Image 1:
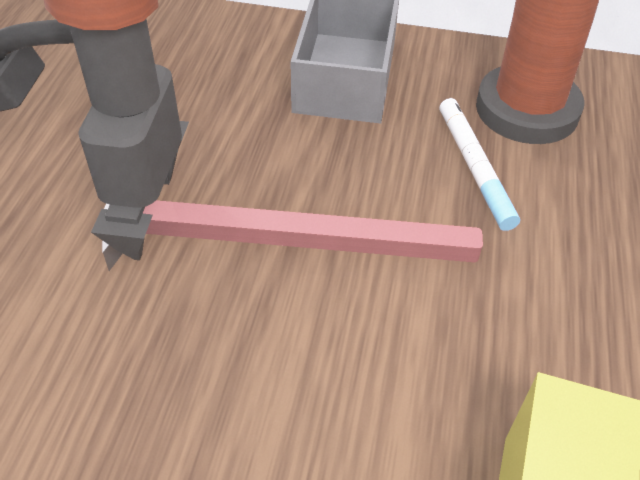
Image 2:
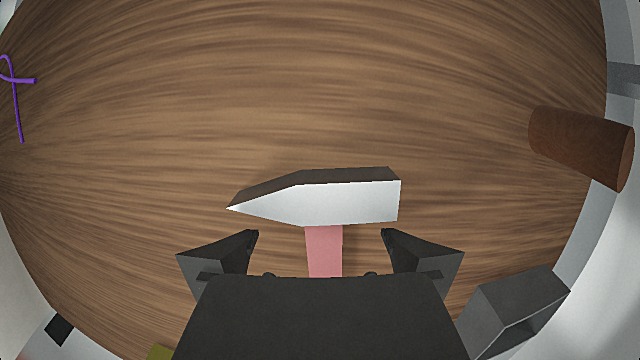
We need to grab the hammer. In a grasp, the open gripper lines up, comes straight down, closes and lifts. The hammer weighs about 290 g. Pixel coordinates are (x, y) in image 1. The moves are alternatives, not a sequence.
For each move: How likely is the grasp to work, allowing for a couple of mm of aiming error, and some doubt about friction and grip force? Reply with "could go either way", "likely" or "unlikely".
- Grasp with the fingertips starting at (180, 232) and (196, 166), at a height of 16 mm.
could go either way
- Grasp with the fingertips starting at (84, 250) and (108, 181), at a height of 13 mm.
unlikely
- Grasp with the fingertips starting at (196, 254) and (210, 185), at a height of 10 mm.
likely
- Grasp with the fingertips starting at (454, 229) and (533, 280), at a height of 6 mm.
unlikely
